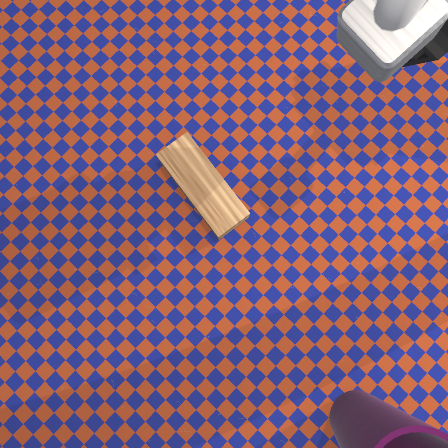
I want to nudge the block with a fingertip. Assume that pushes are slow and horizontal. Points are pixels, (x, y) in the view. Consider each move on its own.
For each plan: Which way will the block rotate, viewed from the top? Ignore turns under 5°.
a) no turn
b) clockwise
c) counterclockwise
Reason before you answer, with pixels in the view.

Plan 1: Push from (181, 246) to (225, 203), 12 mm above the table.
Center of mass: (203, 186)
Looking along the push, its line passes 23 mm right of the center of mass.
Pushing on the right turns it counterclockwise.
Answer: c

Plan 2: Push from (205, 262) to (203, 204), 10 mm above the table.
Center of mass: (203, 186)
The line of the push goes through the center of mass.
The fingertip meets that side 54° from head-on, so it slides along it, and the force ends up right of the center of mass.
That turns it counterclockwise.
Answer: c
